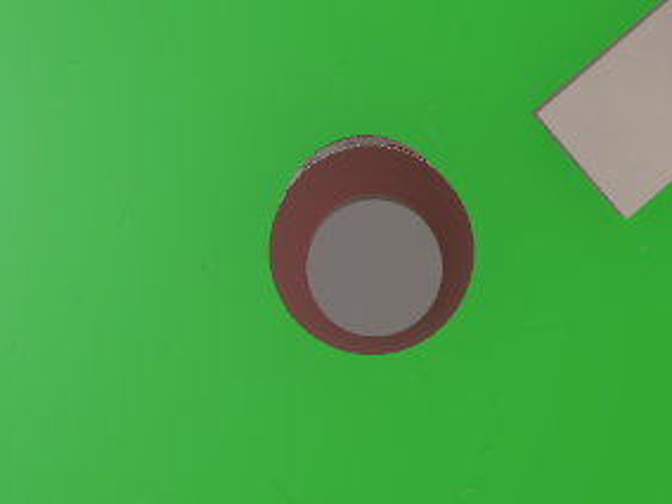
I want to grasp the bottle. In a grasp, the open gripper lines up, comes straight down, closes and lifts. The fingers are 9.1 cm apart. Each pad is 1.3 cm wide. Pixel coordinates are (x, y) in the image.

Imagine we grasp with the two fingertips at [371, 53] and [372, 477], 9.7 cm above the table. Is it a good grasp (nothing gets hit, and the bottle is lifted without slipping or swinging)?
Yes
